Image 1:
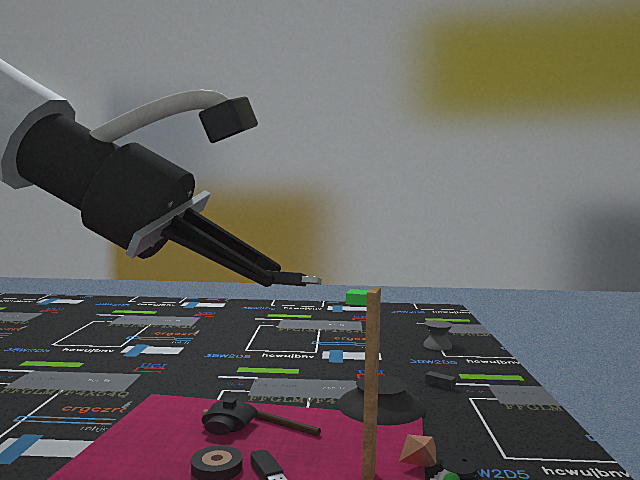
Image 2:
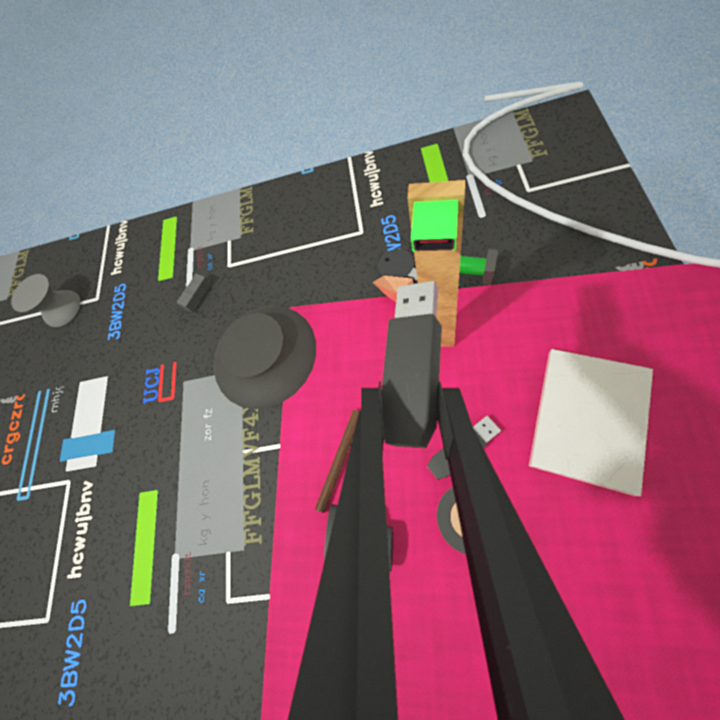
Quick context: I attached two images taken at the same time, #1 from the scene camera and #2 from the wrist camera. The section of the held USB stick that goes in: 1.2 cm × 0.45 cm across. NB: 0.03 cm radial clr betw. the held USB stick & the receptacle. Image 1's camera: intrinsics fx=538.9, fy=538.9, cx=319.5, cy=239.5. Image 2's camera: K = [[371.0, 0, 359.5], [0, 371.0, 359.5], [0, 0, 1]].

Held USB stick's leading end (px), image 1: (319, 280)
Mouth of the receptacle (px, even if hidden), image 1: (347, 296)
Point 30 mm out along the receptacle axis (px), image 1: (308, 293)
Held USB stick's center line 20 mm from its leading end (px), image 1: (293, 279)
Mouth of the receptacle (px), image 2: (433, 244)
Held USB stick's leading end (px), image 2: (417, 286)
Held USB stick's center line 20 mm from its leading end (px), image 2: (413, 346)
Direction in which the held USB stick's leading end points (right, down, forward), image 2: [0.12, -0.94, 0.32]
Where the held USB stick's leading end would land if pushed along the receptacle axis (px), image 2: (422, 228)
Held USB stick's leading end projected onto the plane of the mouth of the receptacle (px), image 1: (349, 282)

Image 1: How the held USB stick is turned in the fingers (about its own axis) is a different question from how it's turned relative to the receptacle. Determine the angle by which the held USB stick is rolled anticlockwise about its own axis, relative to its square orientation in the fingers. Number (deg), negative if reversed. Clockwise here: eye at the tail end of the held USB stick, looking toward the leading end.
29

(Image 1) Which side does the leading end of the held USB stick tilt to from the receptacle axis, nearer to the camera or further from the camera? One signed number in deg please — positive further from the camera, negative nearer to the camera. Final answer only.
0

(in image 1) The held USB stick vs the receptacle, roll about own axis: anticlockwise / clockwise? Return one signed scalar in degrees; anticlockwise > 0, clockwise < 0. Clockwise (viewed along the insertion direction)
17

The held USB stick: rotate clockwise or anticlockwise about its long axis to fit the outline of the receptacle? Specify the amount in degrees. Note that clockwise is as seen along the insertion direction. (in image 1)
17 deg clockwise

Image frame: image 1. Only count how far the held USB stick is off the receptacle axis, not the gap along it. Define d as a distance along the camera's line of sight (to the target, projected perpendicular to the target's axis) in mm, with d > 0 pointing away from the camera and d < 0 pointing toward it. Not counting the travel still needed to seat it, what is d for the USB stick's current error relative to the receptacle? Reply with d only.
1.6

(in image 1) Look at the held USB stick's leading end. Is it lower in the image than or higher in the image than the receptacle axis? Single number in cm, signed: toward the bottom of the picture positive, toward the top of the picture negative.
-0.97

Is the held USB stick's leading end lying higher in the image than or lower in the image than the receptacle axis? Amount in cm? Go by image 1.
0.97 cm higher
